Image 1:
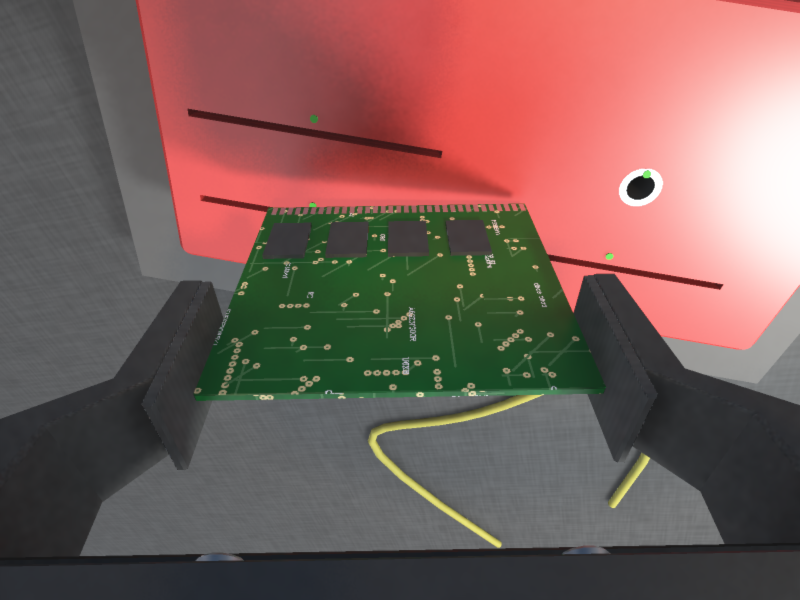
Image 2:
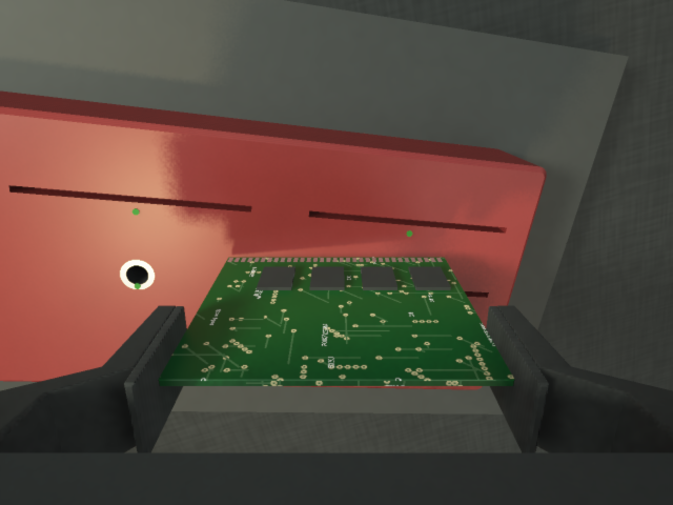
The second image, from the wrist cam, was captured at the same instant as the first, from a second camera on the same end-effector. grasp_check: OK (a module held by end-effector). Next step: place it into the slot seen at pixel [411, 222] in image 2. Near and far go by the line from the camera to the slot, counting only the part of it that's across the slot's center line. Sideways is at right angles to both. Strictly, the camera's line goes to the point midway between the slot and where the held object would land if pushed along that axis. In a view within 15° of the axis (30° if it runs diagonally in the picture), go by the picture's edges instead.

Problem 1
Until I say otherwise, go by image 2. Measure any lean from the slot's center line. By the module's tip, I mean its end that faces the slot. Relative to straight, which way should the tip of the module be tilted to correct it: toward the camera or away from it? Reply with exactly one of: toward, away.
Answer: toward
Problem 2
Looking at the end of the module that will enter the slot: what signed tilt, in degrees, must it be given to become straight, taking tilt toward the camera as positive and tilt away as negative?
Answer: 6°
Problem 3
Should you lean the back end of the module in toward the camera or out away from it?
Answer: away
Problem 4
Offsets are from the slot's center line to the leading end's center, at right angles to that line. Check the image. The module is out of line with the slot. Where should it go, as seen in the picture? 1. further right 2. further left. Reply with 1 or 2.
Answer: 1
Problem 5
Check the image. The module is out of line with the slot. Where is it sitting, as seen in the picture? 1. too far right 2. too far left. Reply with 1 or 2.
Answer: 2
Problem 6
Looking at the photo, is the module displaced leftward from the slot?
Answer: Yes
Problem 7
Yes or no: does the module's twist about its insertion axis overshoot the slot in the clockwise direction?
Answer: No
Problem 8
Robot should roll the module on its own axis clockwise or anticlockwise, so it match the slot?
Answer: clockwise
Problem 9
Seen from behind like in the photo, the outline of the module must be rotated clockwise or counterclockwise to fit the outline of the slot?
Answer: clockwise
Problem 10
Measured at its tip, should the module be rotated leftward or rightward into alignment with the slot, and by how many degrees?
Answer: Leftward, 6°
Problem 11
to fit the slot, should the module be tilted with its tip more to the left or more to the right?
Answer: left
